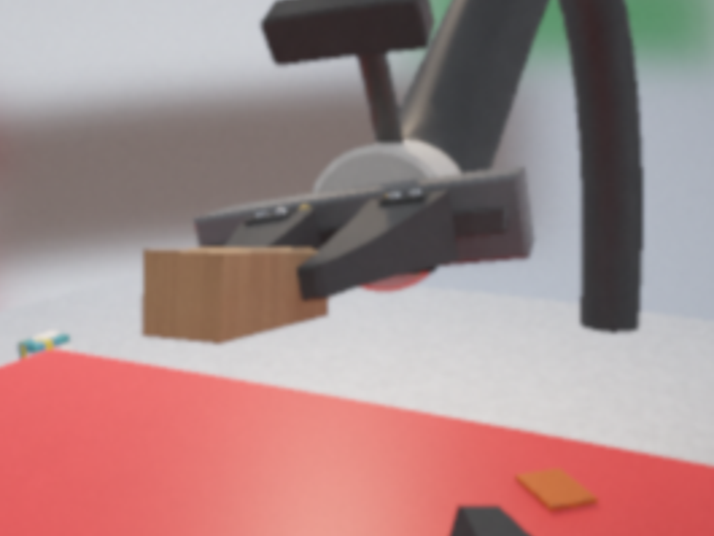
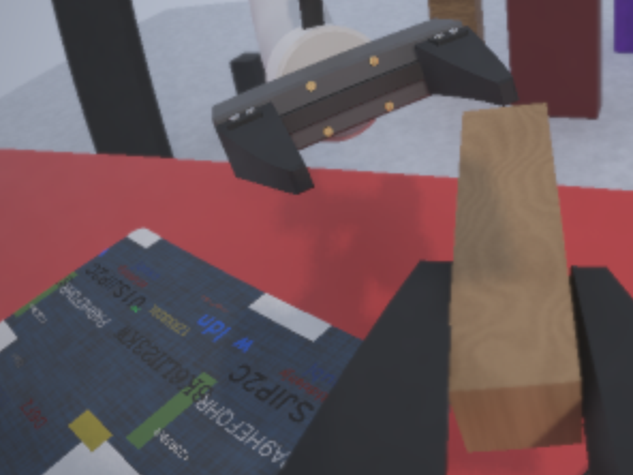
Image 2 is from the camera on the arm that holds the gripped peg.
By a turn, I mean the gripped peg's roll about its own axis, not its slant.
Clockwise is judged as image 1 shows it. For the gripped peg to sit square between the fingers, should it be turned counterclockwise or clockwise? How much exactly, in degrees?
Counterclockwise, 10°

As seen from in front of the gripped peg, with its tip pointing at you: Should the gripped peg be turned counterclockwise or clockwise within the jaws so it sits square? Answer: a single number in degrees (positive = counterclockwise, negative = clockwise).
10

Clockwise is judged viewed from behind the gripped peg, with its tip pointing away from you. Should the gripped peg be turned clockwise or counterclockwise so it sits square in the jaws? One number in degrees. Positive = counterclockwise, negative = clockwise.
-10

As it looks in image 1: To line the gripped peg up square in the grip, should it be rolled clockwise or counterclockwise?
Counterclockwise
